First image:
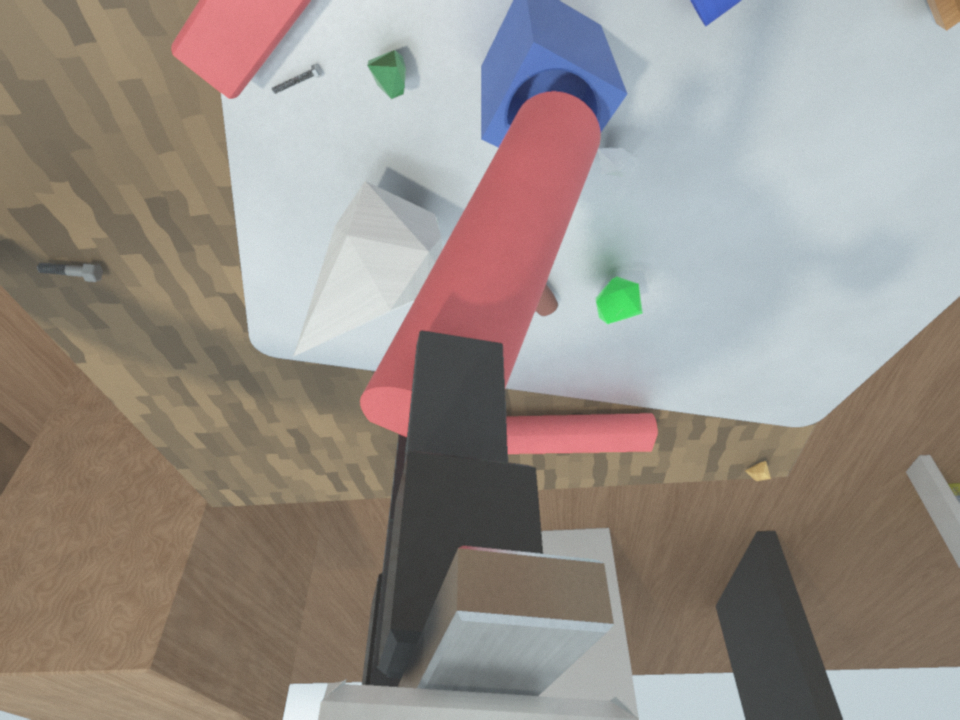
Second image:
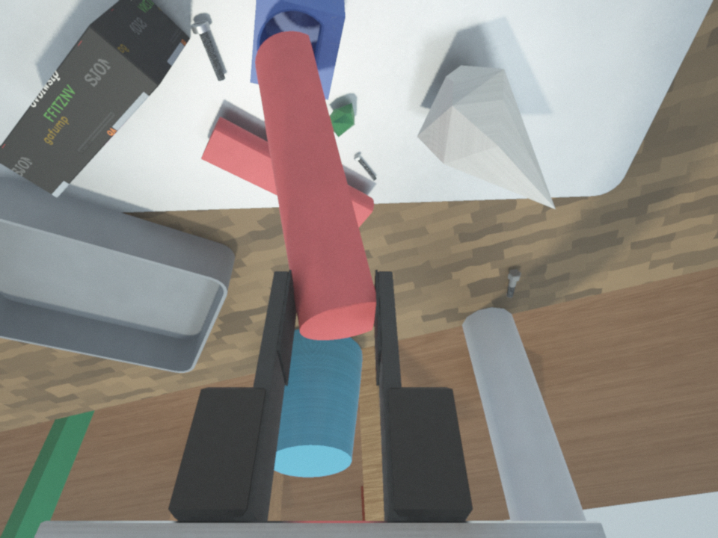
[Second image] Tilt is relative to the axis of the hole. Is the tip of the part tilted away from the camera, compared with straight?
No
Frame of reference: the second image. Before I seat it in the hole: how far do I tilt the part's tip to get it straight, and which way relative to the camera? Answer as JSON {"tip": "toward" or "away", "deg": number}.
{"tip": "away", "deg": 15}
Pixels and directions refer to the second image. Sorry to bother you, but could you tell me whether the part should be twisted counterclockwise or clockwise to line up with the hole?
Clockwise
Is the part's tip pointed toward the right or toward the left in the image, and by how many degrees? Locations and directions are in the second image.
Toward the left, 14°
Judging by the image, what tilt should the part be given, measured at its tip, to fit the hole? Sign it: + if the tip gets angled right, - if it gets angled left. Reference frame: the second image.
14°
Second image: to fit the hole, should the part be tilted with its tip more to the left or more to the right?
right
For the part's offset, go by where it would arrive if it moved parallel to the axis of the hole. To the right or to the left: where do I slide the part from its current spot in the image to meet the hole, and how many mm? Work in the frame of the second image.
To the right, 1 mm
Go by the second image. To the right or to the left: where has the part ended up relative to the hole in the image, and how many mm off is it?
To the left, 1 mm
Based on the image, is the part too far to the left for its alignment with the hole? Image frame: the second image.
Yes
